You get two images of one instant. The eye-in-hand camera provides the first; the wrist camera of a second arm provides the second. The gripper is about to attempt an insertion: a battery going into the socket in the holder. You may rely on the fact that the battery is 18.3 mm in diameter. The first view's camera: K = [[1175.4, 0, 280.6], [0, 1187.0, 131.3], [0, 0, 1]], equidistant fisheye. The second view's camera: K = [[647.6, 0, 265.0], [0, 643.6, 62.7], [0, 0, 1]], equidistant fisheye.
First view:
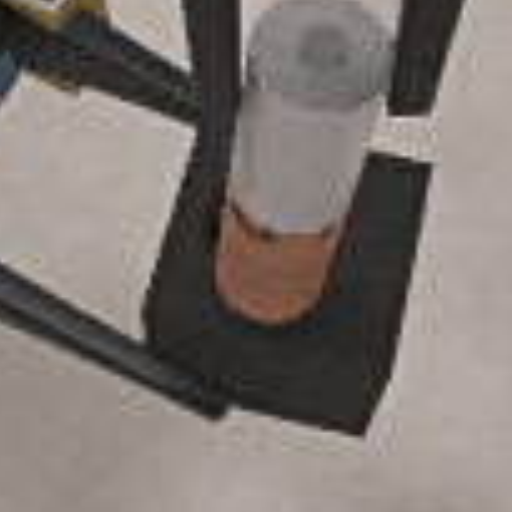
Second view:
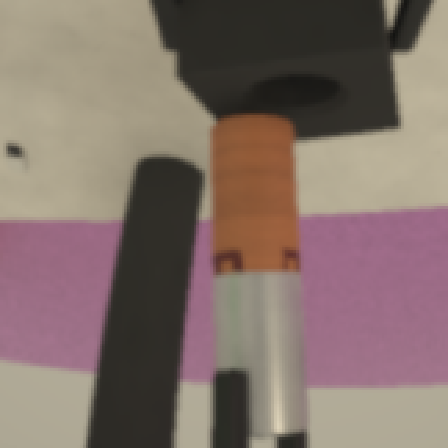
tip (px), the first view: (269, 272)
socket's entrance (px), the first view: (265, 226)
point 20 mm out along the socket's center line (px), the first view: (272, 169)
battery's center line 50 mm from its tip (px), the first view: (307, 114)
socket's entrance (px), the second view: (295, 98)
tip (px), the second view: (251, 128)
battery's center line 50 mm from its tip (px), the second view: (260, 358)
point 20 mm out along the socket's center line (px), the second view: (299, 186)
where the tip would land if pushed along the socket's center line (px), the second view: (251, 109)
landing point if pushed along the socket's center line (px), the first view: (267, 284)

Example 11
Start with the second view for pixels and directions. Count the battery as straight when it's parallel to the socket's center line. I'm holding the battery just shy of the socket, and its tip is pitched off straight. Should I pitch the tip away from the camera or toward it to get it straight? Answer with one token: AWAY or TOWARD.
AWAY

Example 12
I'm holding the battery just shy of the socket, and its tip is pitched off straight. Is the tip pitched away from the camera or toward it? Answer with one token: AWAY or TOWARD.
TOWARD

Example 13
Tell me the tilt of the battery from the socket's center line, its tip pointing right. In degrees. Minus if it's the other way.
-1

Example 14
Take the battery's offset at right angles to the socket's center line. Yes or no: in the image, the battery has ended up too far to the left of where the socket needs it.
Yes

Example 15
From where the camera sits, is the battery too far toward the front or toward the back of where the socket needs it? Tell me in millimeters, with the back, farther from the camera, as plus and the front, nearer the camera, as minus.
+5 mm

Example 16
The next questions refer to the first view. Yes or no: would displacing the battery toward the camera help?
No
